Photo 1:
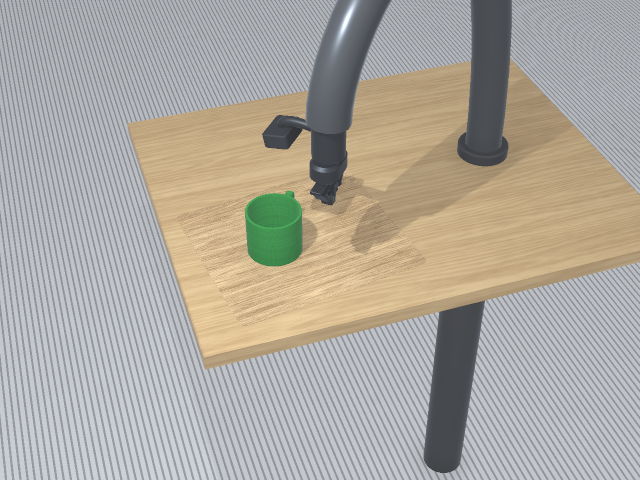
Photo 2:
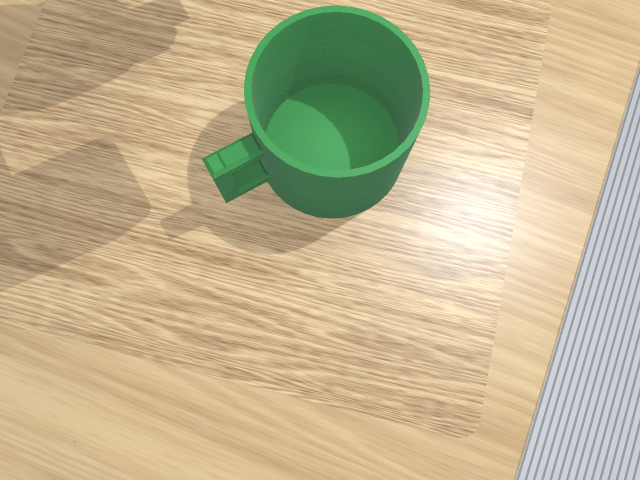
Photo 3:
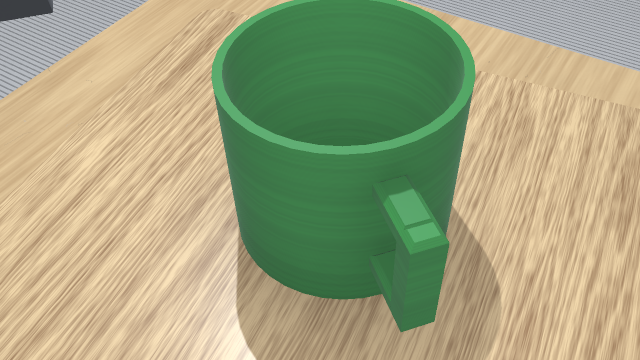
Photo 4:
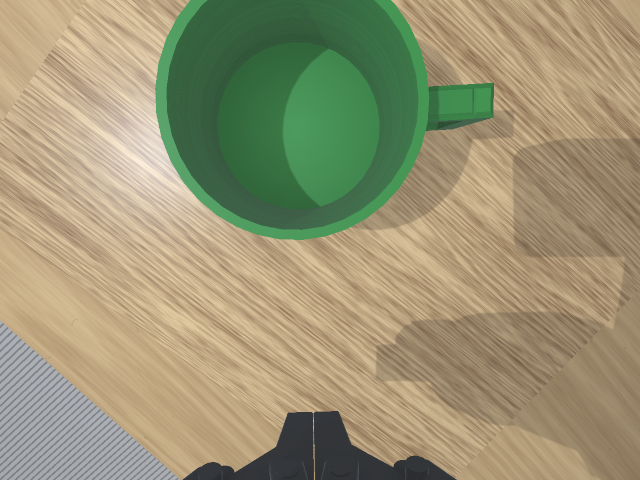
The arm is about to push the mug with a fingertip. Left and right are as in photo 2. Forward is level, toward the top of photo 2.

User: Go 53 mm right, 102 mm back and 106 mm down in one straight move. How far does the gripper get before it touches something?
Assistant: About 63 mm
